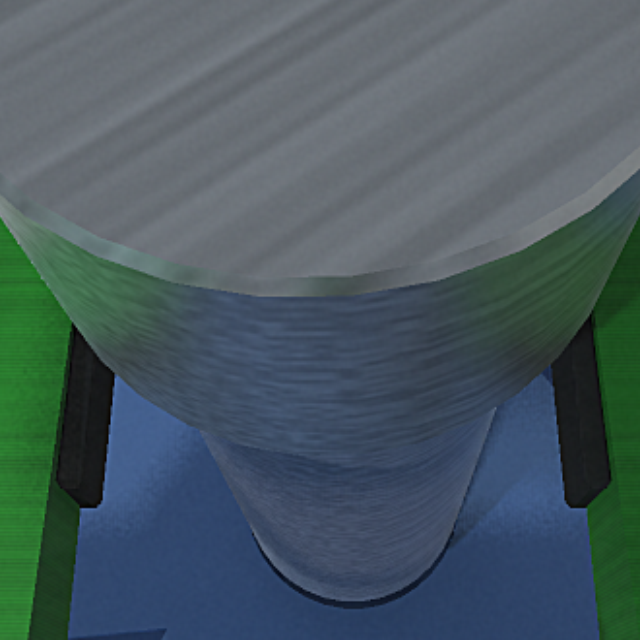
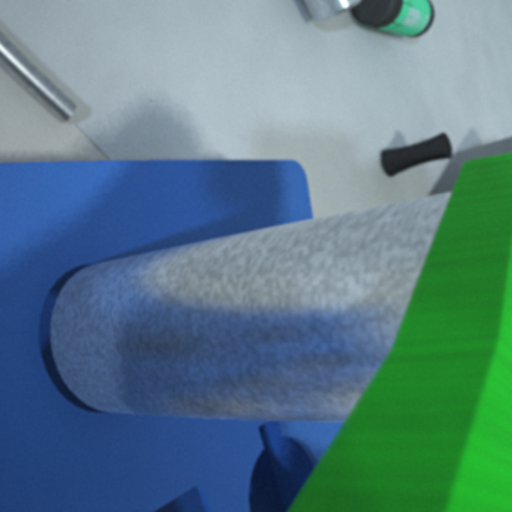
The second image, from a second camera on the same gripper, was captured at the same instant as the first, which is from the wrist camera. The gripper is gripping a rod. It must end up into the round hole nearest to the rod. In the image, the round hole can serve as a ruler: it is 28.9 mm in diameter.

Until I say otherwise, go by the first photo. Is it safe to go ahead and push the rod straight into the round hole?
Yes. It's lined up and straight, so push it straight in.
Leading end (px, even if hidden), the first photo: (352,487)
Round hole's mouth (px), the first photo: (352,491)
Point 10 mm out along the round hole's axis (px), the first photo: (353,475)
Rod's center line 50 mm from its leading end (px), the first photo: (344,379)
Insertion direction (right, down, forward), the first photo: [0.00, 0.52, 0.85]
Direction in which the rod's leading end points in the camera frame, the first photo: [0.03, 0.52, 0.85]
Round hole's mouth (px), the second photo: (99,338)
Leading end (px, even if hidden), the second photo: (105,337)
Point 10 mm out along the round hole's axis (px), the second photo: (127,336)
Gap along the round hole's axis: 3 mm
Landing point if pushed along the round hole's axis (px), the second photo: (98,338)
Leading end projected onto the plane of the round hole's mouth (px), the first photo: (352,491)
